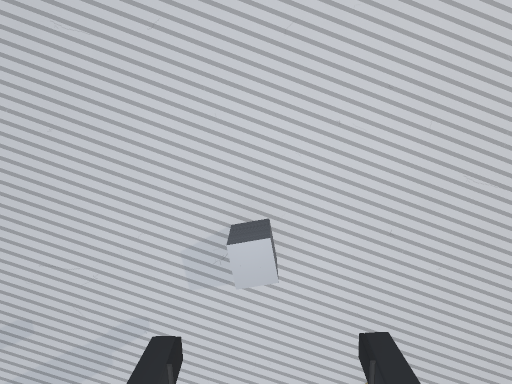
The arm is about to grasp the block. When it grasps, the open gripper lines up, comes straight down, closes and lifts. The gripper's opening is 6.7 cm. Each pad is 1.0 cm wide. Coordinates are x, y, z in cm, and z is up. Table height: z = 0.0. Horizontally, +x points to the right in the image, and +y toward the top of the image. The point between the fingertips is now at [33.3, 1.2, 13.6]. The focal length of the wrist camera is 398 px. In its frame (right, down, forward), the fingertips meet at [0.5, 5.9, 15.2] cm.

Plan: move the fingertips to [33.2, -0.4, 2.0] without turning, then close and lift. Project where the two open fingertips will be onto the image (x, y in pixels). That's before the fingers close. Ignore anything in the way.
[216, 261] and [316, 259]

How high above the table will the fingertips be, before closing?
2.0 cm

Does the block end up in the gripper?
Yes
